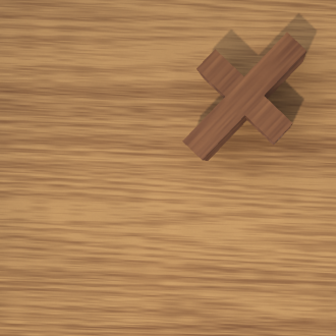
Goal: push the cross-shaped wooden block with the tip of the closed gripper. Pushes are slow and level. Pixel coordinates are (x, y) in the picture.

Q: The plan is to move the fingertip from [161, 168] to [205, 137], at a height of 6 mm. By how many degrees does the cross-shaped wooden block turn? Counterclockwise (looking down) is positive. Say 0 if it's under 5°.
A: 0
